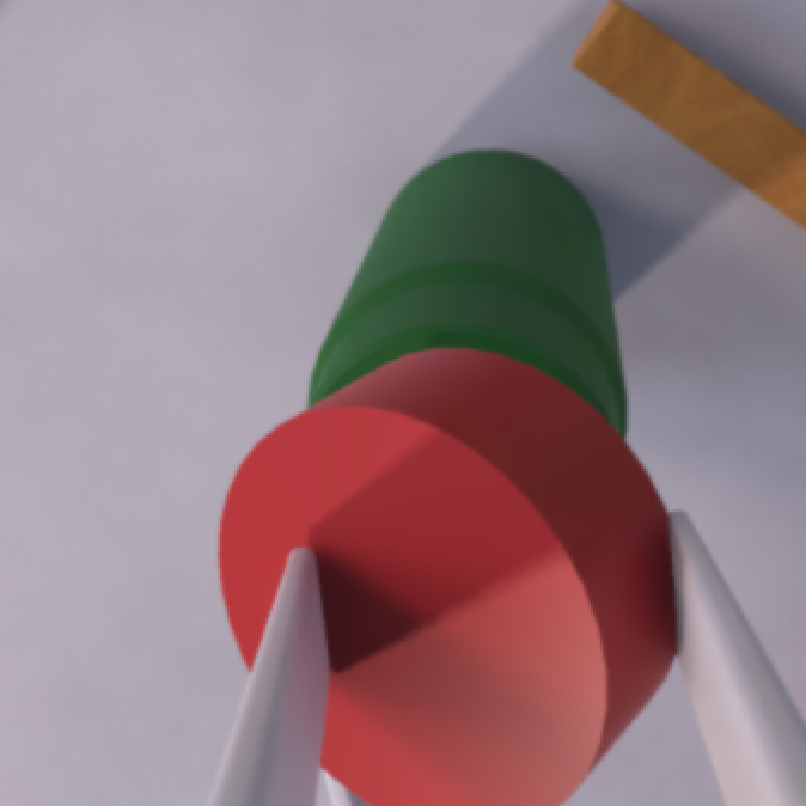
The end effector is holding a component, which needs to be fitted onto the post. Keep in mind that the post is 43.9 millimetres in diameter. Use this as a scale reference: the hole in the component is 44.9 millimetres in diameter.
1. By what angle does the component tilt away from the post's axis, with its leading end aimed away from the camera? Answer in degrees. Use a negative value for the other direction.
-7

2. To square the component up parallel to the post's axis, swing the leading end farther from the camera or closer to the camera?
Farther

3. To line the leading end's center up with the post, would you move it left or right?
Left

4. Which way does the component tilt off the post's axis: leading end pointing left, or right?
Right

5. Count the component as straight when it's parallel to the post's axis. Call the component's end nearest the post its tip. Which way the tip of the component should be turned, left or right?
It should be turned to the left.

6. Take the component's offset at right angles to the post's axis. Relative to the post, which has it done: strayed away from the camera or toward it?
toward

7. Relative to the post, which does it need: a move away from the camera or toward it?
away

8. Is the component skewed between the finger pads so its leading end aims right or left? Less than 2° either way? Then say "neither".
Right

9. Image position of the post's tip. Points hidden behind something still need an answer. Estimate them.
[456, 485]

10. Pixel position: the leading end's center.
[490, 547]

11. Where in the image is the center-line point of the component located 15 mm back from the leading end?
[418, 607]

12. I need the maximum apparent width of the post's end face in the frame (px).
321 px

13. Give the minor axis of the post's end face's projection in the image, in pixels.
296 px

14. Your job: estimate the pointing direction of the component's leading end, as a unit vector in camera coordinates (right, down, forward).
[0.53, -0.26, 0.81]

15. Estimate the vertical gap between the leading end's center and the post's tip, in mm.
23.5 mm

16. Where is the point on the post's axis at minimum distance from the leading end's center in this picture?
[443, 567]

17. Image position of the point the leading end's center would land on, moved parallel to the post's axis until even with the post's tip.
[497, 467]
